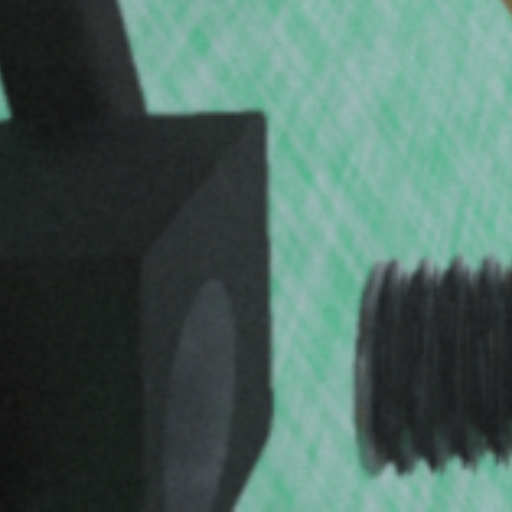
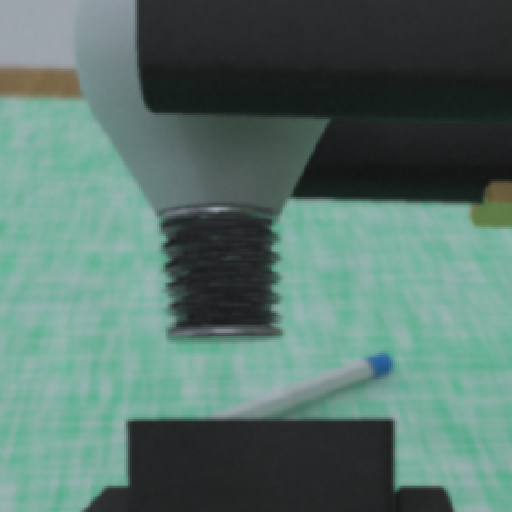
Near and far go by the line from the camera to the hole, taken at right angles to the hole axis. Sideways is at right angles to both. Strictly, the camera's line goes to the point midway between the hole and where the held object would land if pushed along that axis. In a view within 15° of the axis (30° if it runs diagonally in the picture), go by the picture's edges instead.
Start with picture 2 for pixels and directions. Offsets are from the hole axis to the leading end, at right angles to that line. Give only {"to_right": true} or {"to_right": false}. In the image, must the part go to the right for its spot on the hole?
{"to_right": true}
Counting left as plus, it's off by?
10.0 mm
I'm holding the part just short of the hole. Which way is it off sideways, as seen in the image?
Left.
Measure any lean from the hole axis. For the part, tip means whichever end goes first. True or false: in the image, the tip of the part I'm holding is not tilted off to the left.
True
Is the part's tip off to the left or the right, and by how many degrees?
The right, 2°
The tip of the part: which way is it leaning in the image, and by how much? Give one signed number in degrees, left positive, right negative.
-2°
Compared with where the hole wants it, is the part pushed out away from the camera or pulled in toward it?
Pushed out
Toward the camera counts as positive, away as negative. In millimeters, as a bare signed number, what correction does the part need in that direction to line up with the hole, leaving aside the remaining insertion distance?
3.7
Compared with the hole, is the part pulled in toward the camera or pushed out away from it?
Pushed out
